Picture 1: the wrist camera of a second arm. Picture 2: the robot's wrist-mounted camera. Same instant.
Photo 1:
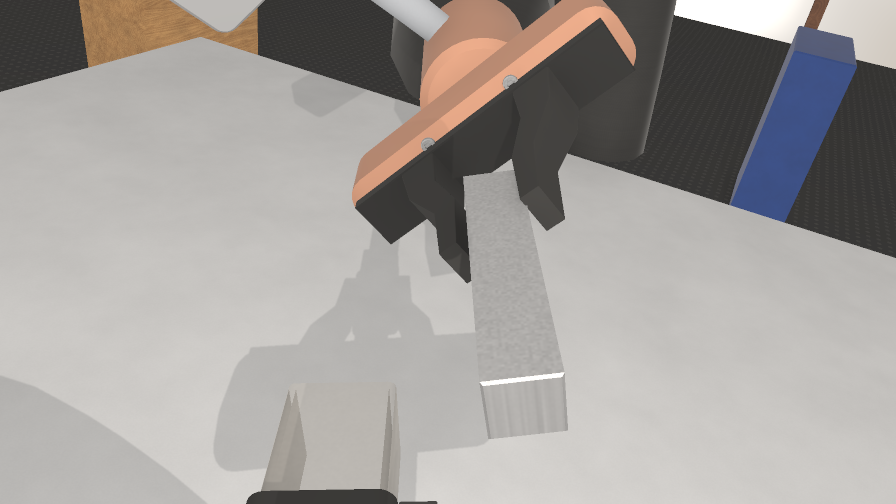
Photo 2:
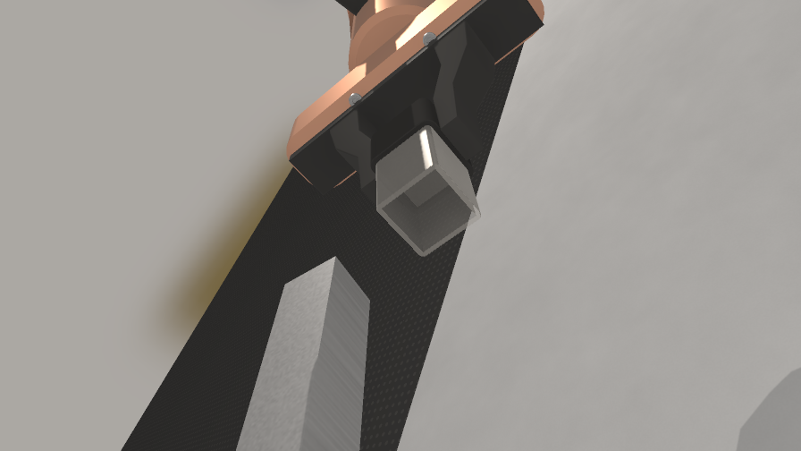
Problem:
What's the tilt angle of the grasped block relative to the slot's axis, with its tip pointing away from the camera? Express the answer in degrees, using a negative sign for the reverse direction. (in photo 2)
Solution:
+3

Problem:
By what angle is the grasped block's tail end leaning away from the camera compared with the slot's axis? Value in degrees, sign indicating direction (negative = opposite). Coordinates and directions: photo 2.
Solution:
-3

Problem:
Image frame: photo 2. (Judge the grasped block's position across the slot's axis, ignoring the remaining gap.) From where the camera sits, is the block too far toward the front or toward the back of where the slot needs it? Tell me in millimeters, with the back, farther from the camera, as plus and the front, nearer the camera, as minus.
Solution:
+20.9 mm

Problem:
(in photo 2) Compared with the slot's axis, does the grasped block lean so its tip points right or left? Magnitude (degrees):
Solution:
right, 2 deg

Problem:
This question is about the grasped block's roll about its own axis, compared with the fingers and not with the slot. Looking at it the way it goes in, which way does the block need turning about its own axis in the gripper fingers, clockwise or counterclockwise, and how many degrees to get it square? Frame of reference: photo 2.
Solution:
31° clockwise

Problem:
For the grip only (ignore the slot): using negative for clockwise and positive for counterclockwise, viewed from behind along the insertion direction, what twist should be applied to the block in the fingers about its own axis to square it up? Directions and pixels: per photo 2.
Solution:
-31°

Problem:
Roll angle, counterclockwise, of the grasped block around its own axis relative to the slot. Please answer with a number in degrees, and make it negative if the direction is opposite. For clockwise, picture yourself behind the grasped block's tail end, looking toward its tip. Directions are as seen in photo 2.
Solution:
-7

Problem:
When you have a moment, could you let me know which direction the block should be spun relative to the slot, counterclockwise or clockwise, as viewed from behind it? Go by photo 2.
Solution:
Counterclockwise

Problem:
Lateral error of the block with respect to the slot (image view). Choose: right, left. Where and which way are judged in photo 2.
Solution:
Left

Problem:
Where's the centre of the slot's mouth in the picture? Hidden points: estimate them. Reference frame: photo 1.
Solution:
(346, 422)

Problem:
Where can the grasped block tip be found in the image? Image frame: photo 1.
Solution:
(525, 409)

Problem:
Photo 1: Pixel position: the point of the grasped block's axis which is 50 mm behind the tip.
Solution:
(502, 255)

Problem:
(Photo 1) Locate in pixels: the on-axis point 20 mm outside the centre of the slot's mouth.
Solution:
(357, 352)

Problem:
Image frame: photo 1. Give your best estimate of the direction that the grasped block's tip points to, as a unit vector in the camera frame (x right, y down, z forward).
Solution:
[0.02, 0.56, -0.83]

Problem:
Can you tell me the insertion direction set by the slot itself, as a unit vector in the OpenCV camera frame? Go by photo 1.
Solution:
[0.01, 0.51, -0.86]

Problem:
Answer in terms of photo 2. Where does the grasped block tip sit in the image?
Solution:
(328, 291)

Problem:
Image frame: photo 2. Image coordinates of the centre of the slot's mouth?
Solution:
(429, 212)

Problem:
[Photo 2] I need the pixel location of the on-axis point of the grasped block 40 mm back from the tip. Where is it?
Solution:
(307, 405)

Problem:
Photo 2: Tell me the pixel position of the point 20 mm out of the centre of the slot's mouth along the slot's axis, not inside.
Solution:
(436, 258)

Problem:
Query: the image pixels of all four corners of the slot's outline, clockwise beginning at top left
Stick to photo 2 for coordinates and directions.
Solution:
(381, 208), (435, 168), (476, 215), (423, 252)

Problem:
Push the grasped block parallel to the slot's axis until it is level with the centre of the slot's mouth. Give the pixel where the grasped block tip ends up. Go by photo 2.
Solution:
(328, 284)

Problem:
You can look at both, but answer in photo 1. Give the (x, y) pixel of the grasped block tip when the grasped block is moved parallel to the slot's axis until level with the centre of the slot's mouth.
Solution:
(527, 419)

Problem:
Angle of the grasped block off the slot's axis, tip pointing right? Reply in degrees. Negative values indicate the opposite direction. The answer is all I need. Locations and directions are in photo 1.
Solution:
+1
